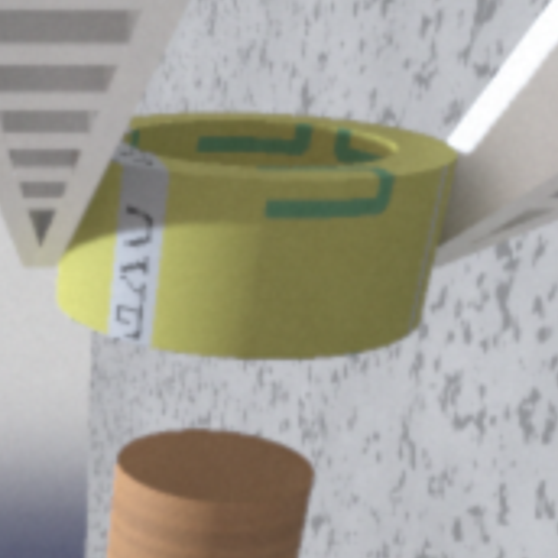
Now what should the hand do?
It's lined up and straight, so guide it straight on.
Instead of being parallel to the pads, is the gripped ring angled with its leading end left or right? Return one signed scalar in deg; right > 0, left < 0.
0.0
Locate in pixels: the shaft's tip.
(214, 463)
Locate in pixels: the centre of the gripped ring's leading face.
(233, 305)
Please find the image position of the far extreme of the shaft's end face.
(219, 429)
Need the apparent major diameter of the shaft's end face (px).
198
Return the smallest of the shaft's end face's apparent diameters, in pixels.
72
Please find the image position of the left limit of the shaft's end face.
(117, 454)
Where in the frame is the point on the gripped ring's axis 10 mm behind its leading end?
(246, 215)
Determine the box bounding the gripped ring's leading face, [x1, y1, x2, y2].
[56, 260, 419, 360]
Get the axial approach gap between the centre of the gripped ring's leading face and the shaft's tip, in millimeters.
19
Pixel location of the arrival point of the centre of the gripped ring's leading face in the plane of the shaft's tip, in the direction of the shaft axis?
(212, 460)
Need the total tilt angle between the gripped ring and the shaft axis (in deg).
0.1
